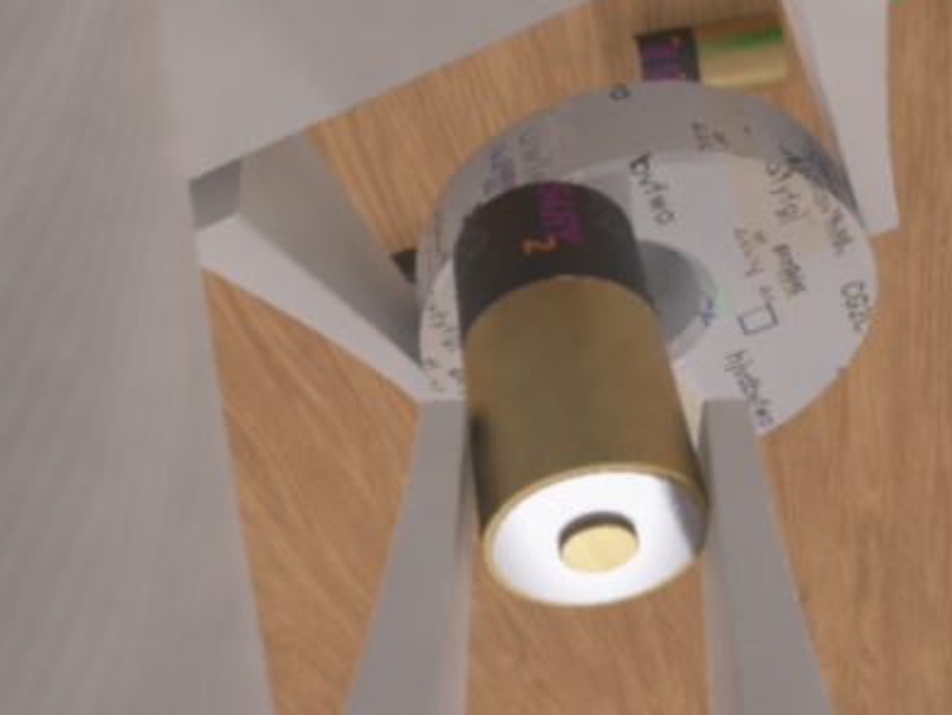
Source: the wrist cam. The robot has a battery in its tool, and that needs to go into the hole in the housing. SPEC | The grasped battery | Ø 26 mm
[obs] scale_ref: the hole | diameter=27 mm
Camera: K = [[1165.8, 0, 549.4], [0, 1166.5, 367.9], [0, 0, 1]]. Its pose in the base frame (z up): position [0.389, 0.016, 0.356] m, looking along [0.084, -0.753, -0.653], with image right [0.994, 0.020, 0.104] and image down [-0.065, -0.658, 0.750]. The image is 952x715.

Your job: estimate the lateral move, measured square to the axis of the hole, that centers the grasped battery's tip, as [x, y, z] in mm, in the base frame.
[11.2, -14.1, 0.0]
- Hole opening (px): (616, 314)
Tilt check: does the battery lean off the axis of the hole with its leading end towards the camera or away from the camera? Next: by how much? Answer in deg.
Away, 3.6°
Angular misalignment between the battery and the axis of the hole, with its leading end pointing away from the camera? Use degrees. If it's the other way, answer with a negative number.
3.6
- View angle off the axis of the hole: 47.1°
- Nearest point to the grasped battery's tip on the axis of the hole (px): (616, 319)
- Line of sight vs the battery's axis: 39.9°
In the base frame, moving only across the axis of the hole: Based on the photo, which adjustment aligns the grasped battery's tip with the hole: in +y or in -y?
-y
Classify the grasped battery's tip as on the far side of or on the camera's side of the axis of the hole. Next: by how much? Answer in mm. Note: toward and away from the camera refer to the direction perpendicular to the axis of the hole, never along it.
Camera's side, 15.8 mm
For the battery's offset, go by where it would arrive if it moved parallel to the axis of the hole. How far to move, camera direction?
15.8 mm away from the camera.
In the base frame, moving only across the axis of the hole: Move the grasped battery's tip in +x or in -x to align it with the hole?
+x
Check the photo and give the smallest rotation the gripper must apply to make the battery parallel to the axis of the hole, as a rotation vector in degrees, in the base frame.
[4, -1, 0]
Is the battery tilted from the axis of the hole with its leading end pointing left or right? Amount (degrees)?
Left, 1.2°
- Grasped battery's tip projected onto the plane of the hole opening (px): (543, 250)
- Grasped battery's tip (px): (544, 255)
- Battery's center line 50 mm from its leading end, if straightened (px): (591, 559)
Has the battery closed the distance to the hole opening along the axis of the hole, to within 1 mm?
Yes
